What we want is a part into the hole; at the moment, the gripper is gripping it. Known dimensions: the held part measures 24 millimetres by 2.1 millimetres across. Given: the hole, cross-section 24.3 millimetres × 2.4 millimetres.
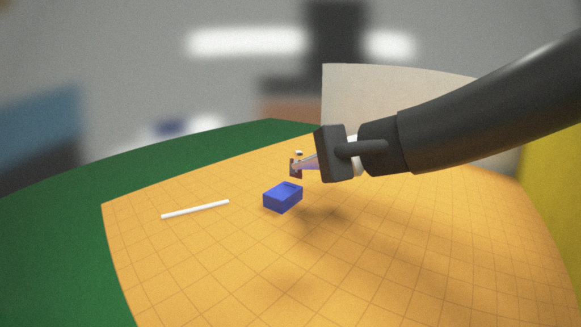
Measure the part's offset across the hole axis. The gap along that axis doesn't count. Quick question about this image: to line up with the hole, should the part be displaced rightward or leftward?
It should be displaced leftward.
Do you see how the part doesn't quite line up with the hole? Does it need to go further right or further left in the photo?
It needs to go further left.
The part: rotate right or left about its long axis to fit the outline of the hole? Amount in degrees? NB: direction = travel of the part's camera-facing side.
Unclear from this view: probably between 28° left and 5° right. I'd look again from closer, or from another side.
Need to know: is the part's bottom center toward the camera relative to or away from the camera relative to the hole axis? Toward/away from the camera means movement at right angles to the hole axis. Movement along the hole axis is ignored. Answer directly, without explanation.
away
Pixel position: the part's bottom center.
[295, 177]
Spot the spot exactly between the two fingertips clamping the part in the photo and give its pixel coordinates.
[294, 165]
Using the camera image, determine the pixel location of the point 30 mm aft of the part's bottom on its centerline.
[296, 160]
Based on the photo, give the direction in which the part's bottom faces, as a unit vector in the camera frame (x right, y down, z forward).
[-0.02, 0.95, 0.31]
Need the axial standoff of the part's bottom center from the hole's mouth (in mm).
9.4 mm
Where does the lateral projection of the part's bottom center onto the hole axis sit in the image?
[289, 180]
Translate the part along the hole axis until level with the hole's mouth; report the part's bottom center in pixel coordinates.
[295, 182]
